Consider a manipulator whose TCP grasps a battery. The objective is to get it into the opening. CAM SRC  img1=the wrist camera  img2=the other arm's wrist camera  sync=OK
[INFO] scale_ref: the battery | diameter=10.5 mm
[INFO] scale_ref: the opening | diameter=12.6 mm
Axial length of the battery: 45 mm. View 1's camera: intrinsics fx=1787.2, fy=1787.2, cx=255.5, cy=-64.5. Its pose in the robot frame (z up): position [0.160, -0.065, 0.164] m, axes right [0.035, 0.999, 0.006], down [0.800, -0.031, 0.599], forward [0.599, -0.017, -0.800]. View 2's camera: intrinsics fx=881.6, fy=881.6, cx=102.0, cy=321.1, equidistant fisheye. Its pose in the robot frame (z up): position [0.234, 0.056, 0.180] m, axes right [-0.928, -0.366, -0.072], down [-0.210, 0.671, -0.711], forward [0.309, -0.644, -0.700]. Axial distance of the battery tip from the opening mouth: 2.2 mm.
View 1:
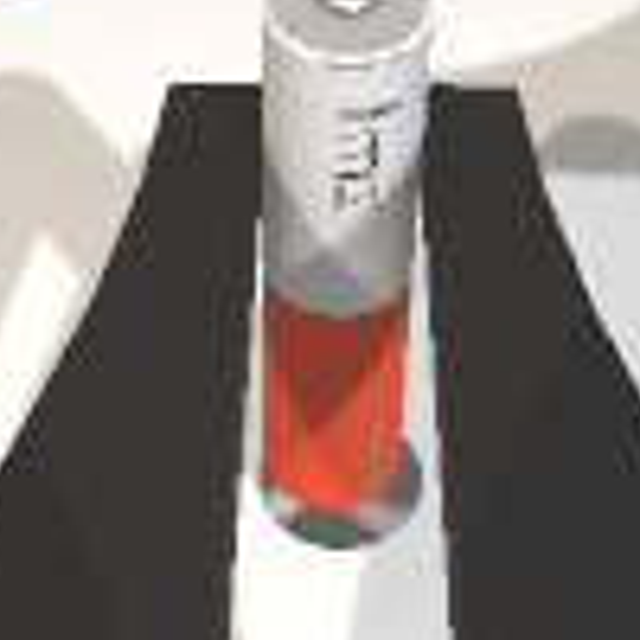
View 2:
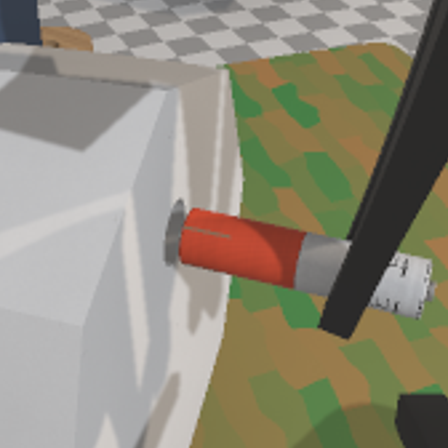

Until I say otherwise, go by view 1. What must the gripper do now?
It's lined up and straight, so guide it straight in.
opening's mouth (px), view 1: x=340, y=477
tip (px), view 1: x=330, y=453
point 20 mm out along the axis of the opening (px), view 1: x=338, y=300
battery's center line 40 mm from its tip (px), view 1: x=345, y=51
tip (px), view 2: x=187, y=235
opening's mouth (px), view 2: x=174, y=232
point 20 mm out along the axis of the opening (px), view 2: x=282, y=254
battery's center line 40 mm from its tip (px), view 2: x=404, y=285
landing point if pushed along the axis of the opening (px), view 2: x=176, y=233
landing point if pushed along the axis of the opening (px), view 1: x=330, y=470
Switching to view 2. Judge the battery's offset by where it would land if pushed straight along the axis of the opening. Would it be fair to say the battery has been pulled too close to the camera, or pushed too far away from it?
pushed
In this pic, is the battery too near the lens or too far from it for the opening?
Too far
